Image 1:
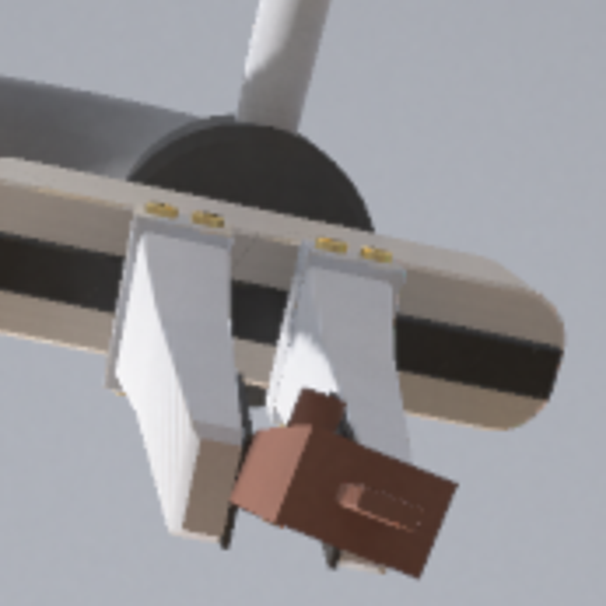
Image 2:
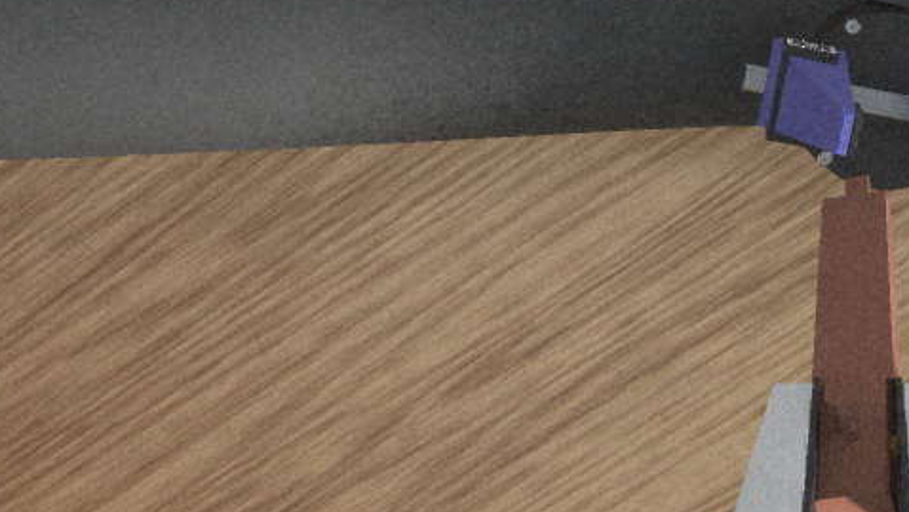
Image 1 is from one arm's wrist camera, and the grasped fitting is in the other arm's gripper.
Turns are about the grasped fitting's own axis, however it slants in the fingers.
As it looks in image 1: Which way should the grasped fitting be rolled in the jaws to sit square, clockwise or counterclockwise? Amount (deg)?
10° counterclockwise

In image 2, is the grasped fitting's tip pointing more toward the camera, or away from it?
away
